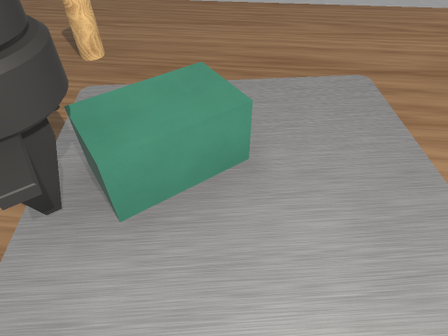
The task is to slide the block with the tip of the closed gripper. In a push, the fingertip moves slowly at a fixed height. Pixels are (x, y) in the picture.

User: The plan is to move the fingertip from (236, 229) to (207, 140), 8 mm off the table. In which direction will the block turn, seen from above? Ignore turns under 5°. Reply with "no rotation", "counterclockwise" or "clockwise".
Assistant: counterclockwise
